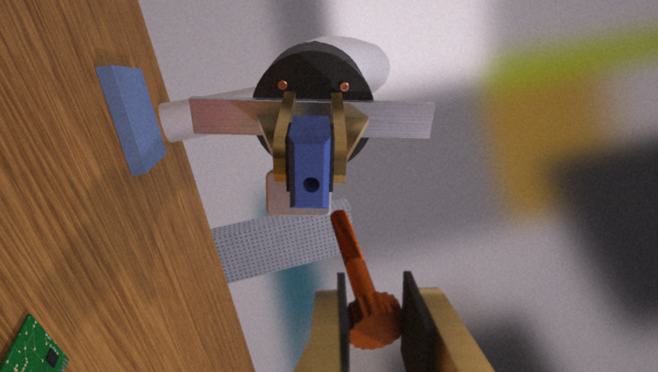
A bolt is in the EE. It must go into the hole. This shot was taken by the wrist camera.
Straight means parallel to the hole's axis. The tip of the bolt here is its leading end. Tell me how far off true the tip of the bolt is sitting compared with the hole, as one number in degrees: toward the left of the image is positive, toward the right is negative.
10°

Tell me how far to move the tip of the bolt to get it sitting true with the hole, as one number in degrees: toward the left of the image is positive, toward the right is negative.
-10°

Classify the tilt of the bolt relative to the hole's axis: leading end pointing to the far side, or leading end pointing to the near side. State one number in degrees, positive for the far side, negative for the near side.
-7

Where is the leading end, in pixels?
[338, 216]

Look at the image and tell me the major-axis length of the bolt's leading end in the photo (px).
17 px

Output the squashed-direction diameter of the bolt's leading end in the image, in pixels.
13 px

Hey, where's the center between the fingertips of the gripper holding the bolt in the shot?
[373, 312]

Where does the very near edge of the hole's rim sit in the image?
[310, 177]

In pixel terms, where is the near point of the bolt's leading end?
[338, 209]

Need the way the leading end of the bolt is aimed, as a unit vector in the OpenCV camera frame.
[-0.19, -0.55, 0.81]

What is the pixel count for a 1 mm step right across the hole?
2.6

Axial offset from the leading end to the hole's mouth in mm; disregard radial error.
21.3 mm

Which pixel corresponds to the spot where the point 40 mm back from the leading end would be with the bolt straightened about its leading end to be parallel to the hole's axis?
[345, 306]
